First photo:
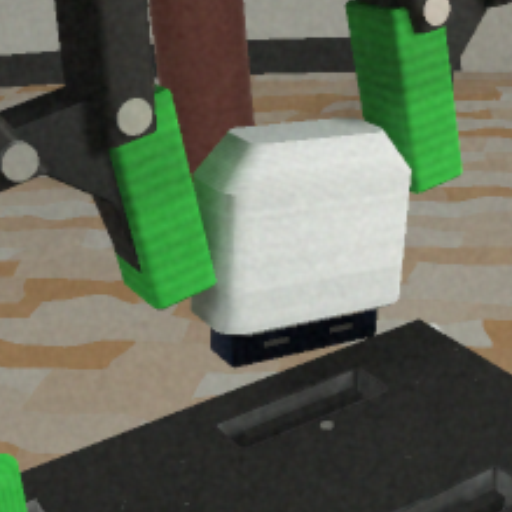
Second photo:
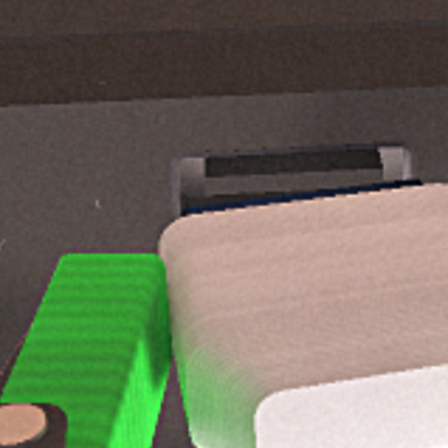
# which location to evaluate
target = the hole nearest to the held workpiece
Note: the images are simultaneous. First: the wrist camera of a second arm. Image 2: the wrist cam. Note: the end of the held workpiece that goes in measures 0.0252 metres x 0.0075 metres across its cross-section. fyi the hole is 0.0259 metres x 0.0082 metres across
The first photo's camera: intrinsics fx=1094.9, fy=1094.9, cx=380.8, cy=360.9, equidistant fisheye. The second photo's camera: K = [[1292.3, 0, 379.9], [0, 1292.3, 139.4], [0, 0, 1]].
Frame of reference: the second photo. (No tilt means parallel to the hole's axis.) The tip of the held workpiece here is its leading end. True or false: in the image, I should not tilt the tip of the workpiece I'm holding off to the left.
True
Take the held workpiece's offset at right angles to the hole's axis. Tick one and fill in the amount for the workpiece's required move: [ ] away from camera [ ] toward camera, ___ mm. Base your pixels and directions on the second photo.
Away from camera, 1.2 mm
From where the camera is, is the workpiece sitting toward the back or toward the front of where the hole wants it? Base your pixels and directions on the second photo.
front
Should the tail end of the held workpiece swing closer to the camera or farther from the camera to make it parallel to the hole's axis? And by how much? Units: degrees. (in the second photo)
1° closer
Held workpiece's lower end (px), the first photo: [294, 342]
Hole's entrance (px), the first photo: [302, 407]
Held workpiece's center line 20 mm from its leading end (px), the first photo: [302, 215]
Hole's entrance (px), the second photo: [295, 185]
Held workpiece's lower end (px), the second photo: [304, 222]
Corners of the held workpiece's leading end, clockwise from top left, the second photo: [180, 206], [421, 176], [420, 237], [185, 269]
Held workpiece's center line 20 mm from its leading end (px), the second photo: [349, 331]
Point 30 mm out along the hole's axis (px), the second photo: [313, 340]
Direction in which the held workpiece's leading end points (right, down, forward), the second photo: [-0.26, -0.44, 0.86]
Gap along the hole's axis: 10.6 mm
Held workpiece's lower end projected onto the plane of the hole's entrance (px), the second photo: [298, 174]
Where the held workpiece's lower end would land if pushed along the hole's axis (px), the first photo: [300, 402]
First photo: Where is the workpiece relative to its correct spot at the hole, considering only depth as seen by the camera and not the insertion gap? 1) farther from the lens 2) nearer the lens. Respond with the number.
1
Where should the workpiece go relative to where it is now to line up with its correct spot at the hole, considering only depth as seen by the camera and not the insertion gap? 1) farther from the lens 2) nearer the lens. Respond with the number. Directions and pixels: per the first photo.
2
